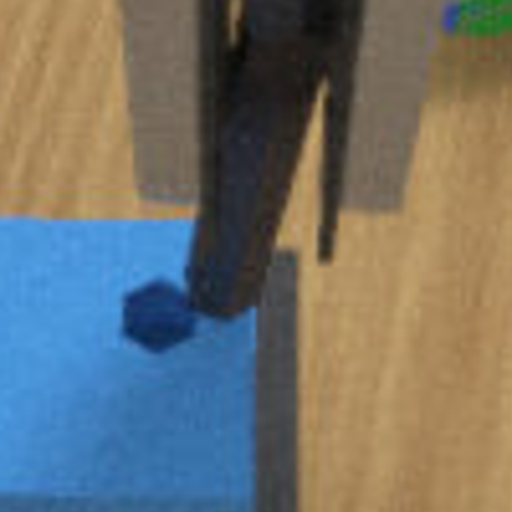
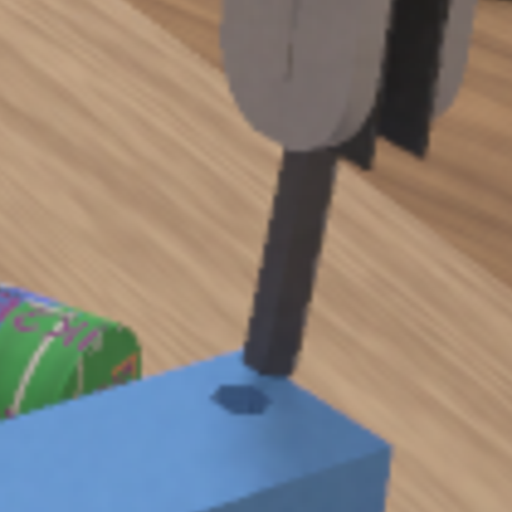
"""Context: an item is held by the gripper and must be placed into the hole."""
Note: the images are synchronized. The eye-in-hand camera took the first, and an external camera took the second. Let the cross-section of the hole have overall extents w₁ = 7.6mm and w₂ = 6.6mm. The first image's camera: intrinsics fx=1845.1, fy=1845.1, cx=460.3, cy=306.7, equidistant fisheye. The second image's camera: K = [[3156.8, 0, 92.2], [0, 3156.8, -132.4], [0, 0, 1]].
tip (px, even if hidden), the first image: (220, 290)
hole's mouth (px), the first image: (159, 316)
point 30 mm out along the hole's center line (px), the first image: (141, 148)
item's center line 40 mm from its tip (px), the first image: (284, 33)
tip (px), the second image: (268, 367)
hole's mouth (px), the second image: (241, 399)
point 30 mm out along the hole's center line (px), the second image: (270, 165)
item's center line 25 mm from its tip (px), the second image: (309, 169)
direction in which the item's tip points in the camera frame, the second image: [-0.17, 0.96, 0.23]
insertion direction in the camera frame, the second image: [-0.09, 0.94, 0.32]
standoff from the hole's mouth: 0.0020 m
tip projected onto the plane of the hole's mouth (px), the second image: (266, 382)
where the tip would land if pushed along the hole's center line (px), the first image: (220, 299)

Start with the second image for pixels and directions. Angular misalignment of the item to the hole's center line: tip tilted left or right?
left

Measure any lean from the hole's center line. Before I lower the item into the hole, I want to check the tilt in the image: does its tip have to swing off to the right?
Yes

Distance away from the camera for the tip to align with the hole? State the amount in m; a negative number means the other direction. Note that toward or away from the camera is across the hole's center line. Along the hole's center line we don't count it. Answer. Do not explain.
-0.0050

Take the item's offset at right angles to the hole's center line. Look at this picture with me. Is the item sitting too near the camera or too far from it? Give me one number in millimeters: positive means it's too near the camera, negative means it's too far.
-5.0 mm

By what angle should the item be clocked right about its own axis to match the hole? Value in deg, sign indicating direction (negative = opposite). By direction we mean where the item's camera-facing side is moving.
-6

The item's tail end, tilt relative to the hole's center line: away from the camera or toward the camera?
away

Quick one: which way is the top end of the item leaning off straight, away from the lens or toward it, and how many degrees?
Away from the lens, 6°

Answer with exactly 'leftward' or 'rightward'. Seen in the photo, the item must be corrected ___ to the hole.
leftward

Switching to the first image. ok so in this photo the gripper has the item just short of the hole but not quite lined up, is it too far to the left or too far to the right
too far to the right

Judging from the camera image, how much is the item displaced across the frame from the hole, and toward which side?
5.6 mm toward the right
